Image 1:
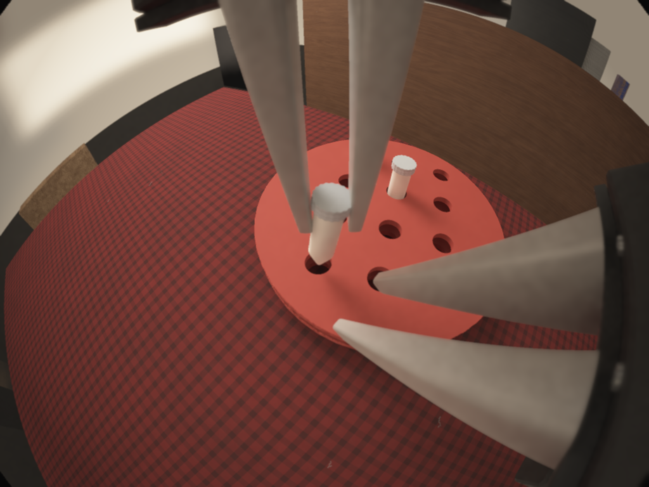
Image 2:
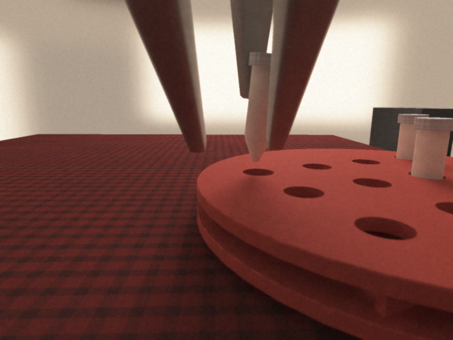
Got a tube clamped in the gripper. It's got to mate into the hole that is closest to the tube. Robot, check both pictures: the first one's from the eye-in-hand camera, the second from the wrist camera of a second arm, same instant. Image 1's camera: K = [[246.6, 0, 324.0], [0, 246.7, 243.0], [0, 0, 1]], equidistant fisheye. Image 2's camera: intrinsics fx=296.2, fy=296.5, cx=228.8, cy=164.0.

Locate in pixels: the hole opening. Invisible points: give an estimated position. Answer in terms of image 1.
(318, 262)
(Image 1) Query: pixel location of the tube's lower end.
(319, 262)
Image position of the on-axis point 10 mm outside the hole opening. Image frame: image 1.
(317, 254)
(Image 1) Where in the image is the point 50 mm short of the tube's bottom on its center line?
(330, 208)
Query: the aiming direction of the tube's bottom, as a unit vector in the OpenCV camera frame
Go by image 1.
[-0.13, 0.57, 0.81]
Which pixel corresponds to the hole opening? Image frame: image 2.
(258, 172)
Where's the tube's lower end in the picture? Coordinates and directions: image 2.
(254, 161)
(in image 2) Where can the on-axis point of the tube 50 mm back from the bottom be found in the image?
(266, 70)
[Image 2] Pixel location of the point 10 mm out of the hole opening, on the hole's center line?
(258, 155)
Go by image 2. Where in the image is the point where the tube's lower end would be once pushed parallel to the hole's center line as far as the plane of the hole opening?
(254, 173)
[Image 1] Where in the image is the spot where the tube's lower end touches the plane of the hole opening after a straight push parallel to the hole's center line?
(319, 267)
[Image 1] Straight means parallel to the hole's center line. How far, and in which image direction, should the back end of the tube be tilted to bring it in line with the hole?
7.3° to the left
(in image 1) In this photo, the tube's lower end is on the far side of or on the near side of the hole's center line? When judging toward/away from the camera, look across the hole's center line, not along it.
near side
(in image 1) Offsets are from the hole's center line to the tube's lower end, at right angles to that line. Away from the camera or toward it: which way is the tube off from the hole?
toward
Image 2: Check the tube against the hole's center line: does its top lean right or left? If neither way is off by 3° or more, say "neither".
right
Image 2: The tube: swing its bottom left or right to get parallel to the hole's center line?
right
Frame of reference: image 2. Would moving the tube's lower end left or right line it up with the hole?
right
